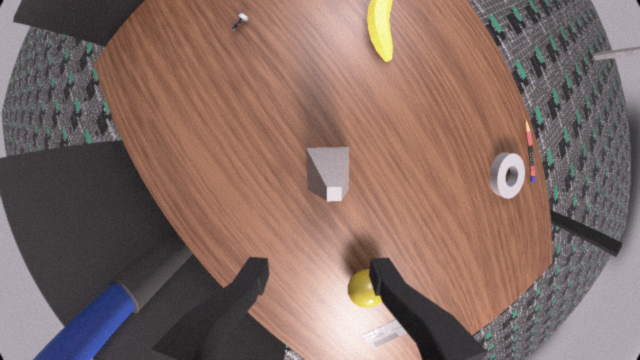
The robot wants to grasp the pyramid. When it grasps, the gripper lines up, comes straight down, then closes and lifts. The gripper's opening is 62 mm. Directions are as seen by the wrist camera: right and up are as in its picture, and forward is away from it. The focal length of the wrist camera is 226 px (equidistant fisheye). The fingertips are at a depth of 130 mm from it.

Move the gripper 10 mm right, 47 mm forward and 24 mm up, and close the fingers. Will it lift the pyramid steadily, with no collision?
No.

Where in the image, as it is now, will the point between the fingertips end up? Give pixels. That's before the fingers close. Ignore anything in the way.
[331, 217]

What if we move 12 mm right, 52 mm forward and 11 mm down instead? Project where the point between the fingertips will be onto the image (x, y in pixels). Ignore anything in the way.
[334, 256]

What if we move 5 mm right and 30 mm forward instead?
[326, 252]

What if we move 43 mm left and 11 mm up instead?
[249, 248]

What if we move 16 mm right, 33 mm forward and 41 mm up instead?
[340, 196]

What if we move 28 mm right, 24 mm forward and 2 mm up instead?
[358, 252]

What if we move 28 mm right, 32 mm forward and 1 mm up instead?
[356, 249]

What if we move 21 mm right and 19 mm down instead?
[352, 293]

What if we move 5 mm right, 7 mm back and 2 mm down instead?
[327, 274]
